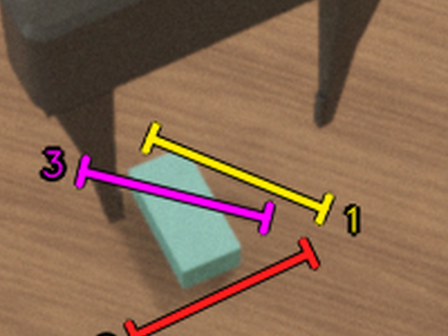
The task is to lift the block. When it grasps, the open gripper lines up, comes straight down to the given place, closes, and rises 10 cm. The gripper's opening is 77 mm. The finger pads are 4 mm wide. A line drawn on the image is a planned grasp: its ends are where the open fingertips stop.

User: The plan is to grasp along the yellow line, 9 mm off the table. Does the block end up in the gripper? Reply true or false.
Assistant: false
